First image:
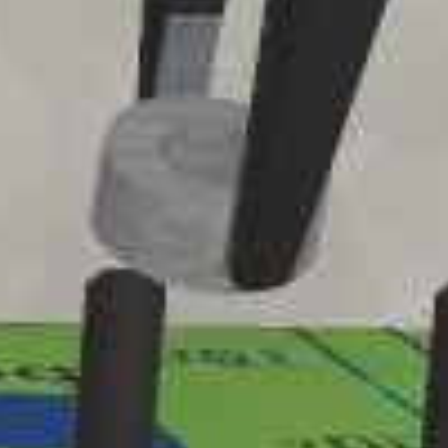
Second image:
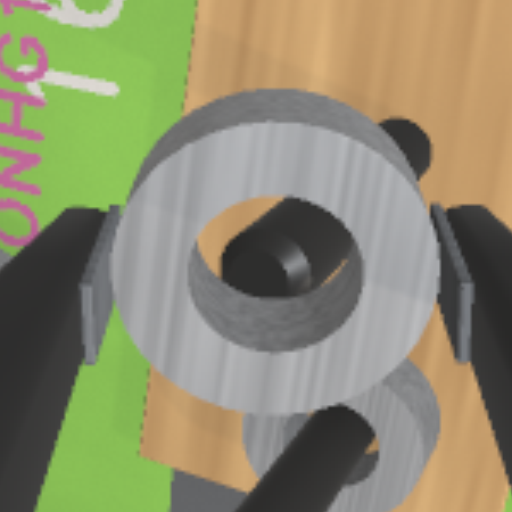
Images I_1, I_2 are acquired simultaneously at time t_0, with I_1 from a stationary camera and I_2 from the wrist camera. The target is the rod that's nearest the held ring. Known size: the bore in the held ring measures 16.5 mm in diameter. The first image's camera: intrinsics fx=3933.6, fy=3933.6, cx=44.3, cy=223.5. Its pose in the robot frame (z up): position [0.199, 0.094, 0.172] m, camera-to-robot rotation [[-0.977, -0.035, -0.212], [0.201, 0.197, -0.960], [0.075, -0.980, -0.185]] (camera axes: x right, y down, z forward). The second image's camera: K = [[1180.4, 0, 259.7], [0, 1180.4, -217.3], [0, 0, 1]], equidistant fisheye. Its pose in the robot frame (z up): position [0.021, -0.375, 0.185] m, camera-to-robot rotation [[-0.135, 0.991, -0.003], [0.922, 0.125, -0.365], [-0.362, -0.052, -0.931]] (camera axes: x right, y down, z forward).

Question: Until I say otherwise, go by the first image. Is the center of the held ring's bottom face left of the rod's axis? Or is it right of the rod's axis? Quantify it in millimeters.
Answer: 9.8 mm right
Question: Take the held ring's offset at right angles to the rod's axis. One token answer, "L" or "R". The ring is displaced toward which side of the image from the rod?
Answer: R
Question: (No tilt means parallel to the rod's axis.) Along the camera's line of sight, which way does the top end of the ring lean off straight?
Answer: Toward the camera
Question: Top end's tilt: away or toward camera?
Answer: toward
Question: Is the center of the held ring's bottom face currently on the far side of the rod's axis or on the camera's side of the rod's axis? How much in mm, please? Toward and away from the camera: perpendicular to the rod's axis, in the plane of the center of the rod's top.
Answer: 0.7 mm to the camera's side
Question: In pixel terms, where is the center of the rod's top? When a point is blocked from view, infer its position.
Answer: x=127, y=273
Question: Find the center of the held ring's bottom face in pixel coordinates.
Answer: x=203, y=233
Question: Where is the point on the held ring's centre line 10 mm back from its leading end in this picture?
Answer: x=215, y=170
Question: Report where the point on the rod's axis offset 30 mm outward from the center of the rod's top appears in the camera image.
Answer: x=145, y=54
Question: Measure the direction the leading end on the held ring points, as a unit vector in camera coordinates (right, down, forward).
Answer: [-0.14, 0.85, 0.51]
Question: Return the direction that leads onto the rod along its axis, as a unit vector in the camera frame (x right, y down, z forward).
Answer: [-0.08, 0.98, 0.19]
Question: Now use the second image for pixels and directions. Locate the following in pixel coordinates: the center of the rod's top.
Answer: x=258, y=280
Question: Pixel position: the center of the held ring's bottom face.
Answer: x=275, y=228
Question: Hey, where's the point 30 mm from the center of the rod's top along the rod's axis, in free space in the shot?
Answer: x=136, y=385
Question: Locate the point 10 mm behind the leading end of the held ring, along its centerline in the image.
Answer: x=275, y=266
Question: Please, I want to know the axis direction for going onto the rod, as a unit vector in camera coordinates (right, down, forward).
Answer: [0.36, 0.05, 0.93]
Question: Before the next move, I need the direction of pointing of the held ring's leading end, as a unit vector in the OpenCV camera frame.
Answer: [0.01, 0.00, 1.00]
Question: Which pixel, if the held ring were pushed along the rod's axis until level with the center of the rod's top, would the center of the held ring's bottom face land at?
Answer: x=296, y=211
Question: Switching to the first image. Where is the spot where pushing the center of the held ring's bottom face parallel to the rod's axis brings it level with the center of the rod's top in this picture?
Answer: x=199, y=280
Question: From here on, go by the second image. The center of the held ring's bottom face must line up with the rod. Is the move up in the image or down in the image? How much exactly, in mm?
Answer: 8.7 mm down
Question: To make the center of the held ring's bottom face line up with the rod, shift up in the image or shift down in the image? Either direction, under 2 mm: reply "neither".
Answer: Down
